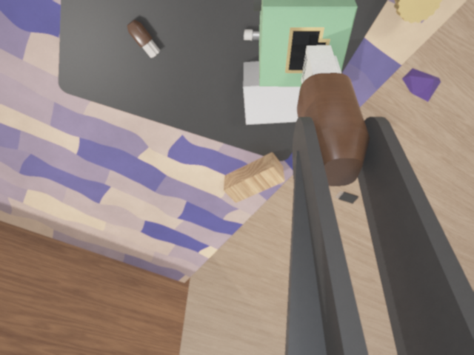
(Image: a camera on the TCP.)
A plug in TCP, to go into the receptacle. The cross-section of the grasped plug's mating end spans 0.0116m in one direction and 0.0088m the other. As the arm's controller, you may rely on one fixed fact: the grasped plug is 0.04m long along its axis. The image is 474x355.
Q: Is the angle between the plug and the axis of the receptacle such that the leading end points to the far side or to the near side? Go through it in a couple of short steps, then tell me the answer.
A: If it were straight, the plug would be seen about 33° from end-on
It's seen about 36° from end-on
Its rear end leans 36 - 33 = 3° to the far side, so its leading end points to the near side
Answer: Near side
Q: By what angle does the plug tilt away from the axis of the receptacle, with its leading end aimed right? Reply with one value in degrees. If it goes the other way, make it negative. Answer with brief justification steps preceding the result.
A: Leading end at (315, 63)
30 mm back along its center line: (332, 138)
If it were straight, that would be at (329, 134)
The difference has a component of 2.8 px right
At about 4.44 px/mm, that's 2.8 / 4.44 = 0.6 mm
Its rear end leans asin(0.6 / 30) = 1° that way, so its leading end points left
Answer: -1
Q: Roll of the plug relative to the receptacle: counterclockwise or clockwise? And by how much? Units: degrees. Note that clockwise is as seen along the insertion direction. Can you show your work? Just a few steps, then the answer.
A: Across its leading end, its midline runs from (299, 63) to (330, 63)
Matched to the receptacle, that would run from (299, 63) to (330, 63)
So it's rolled about 0°
Answer: 0 degrees
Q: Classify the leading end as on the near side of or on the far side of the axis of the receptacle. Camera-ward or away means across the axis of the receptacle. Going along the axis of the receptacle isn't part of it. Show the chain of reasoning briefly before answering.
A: Leading end at (315, 63), receptacle at (303, 51)
Gap along the axis ≈ 0.6 mm
Pushed straight in, it lands at (314, 62)
Its miss has a component of 13.2 px to the far side
Scale that way ≈ 3.06 px/mm
Offset = 13.2 / 3.06 = 4.3 mm
Answer: Far side
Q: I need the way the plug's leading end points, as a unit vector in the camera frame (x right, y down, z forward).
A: [0.01, -0.79, 0.62]
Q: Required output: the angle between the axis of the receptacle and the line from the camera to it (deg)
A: 31
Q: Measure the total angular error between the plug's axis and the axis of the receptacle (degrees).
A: 3
